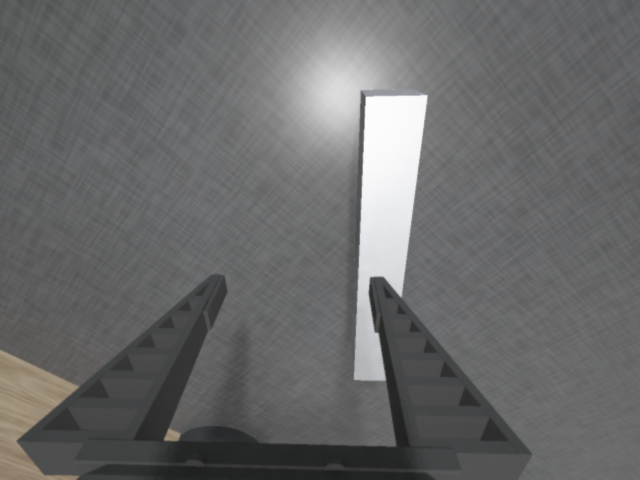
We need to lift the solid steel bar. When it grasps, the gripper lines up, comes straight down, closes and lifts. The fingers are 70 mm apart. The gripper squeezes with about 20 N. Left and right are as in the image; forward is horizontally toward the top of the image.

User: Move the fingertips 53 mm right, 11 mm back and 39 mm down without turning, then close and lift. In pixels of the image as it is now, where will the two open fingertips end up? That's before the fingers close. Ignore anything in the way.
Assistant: (332, 259) and (448, 261)

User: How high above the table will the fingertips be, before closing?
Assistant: 16 mm

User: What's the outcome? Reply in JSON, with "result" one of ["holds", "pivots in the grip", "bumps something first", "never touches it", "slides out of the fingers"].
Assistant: {"result": "holds"}
